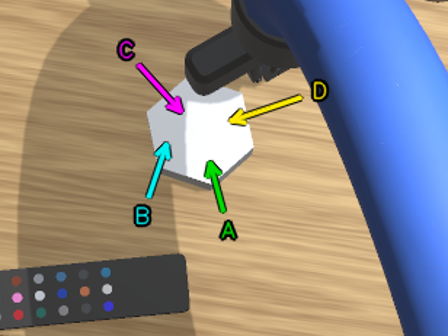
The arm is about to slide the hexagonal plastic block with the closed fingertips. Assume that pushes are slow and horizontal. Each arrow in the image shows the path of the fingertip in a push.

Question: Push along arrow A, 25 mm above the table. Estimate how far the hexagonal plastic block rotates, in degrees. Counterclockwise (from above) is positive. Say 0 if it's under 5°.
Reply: 0
